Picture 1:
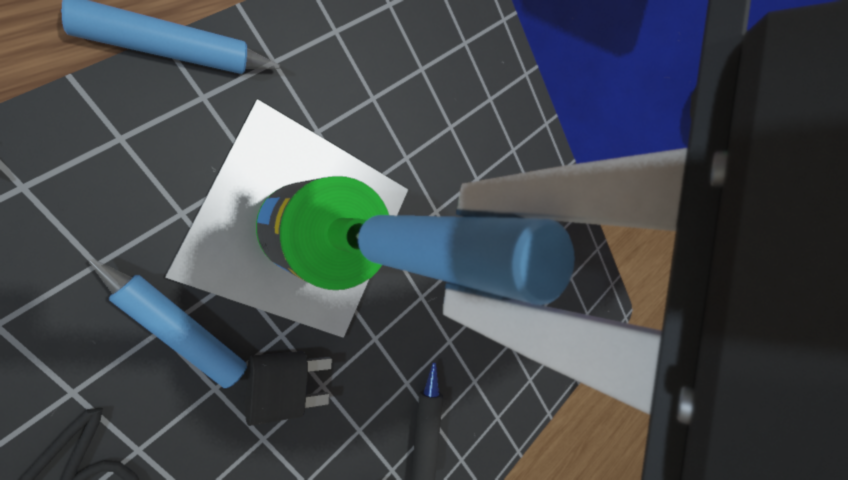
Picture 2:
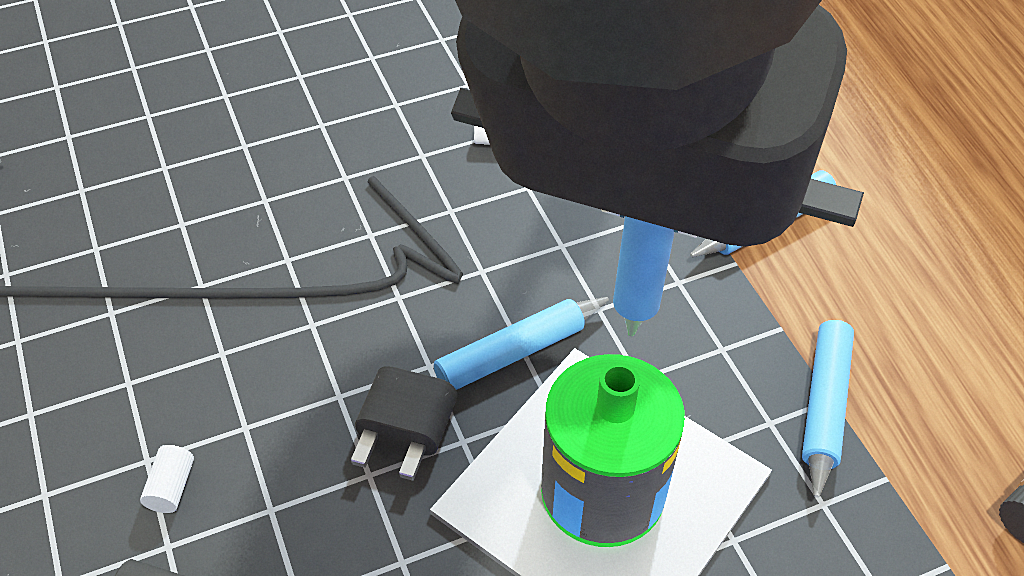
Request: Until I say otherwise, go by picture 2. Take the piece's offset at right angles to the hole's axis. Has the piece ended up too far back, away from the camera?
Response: Yes

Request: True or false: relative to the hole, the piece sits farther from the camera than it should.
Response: True

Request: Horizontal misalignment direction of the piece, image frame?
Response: right
